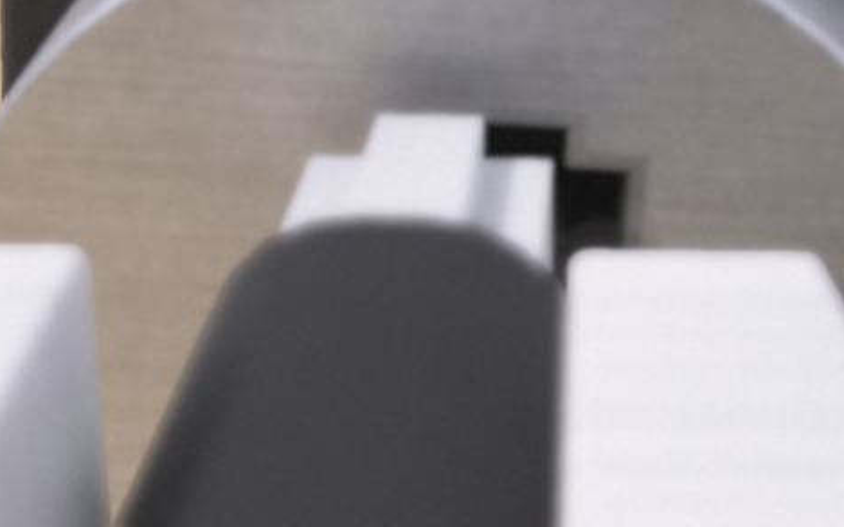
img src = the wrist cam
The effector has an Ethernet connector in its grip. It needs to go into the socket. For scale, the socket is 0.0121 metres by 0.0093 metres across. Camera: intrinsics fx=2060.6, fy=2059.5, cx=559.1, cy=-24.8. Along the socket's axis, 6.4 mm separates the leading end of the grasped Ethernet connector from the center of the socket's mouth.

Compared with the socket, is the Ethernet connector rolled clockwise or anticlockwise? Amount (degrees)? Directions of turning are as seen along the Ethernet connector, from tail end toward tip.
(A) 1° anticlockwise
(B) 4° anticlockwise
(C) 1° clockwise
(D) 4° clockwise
B

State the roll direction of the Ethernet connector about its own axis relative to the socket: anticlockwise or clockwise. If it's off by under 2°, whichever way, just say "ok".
anticlockwise

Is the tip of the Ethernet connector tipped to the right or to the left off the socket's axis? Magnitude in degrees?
2° right

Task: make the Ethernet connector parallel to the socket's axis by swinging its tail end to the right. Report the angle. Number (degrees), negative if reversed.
+2

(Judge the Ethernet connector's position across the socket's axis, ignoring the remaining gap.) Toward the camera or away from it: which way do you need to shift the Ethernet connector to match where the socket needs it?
Away

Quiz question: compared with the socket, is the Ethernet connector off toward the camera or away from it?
Toward it

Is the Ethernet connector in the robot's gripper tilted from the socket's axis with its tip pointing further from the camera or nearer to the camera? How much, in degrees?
1° further

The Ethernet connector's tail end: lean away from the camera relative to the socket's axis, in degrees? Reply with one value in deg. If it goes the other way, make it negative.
-1

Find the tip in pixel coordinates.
(432, 219)

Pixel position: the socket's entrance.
(509, 224)

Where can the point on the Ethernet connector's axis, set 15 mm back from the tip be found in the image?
(397, 365)

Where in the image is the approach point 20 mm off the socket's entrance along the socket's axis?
(491, 424)

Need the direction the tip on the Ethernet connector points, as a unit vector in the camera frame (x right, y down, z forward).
[0.04, -0.30, 0.95]

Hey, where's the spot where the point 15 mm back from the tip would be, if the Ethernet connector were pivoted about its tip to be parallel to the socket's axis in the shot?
(406, 372)

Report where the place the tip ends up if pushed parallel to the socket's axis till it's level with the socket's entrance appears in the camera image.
(441, 166)

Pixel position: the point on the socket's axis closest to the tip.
(504, 279)
